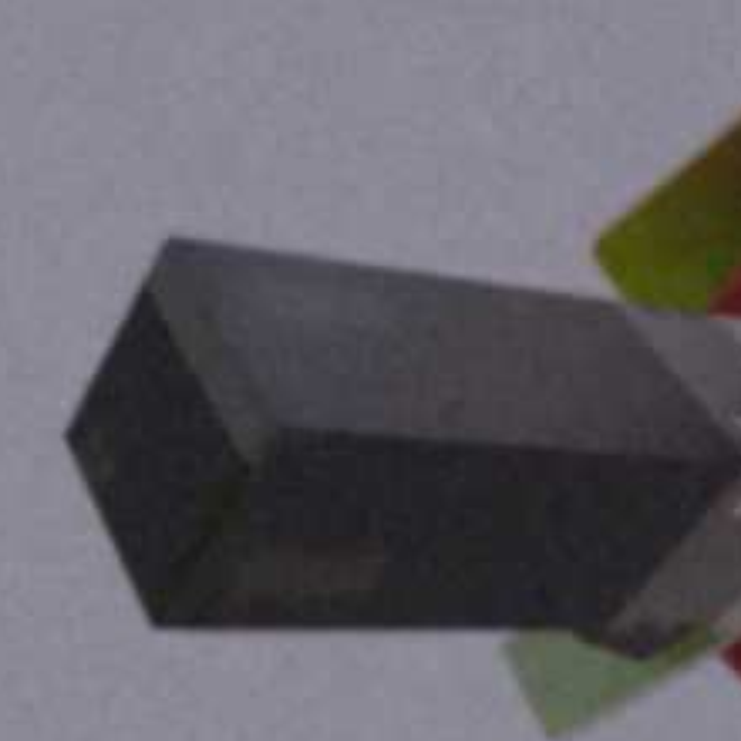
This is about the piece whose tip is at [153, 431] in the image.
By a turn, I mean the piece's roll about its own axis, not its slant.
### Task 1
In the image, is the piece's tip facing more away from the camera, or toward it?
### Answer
toward
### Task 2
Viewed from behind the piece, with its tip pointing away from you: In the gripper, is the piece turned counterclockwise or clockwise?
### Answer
clockwise
